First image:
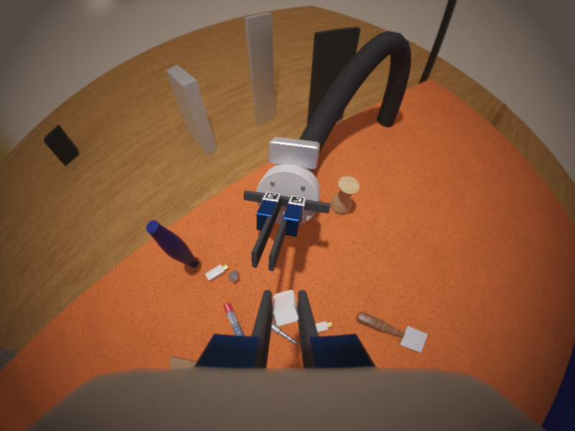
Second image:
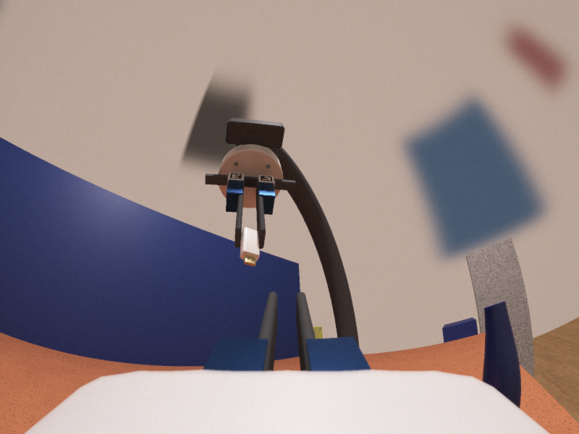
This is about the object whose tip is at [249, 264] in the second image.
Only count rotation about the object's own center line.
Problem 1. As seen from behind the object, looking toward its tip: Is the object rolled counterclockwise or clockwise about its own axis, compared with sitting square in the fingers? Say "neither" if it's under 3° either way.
Counterclockwise
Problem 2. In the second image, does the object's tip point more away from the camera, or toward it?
Toward
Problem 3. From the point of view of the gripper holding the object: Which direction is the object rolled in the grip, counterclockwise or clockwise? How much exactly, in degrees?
Counterclockwise, 18°
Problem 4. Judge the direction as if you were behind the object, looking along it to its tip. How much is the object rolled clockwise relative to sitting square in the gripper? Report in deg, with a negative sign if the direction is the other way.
-18
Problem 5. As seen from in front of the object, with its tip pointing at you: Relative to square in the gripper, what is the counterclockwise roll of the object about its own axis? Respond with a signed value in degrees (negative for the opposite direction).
-18
